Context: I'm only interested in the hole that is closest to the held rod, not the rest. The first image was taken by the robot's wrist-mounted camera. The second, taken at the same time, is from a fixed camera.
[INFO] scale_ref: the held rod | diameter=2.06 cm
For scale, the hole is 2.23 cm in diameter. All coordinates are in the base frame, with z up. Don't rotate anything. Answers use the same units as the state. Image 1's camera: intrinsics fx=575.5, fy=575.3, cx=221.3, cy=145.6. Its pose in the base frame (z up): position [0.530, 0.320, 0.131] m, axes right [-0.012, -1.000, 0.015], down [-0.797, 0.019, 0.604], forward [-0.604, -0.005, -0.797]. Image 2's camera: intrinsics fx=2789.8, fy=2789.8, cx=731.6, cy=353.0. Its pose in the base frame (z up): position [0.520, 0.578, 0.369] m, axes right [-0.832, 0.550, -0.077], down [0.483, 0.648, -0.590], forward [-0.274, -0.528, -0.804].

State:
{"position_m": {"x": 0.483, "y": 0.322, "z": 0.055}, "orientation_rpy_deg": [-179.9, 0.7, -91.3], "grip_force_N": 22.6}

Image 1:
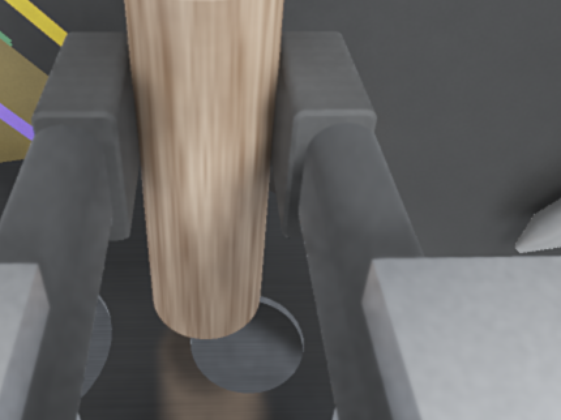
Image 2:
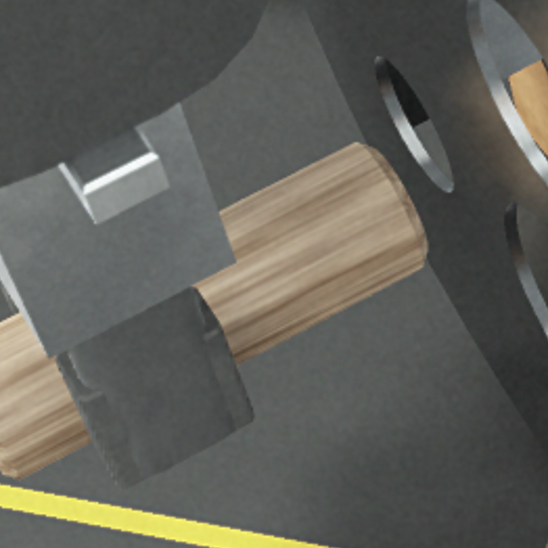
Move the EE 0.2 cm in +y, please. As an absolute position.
{"x": 0.483, "y": 0.324, "z": 0.055}
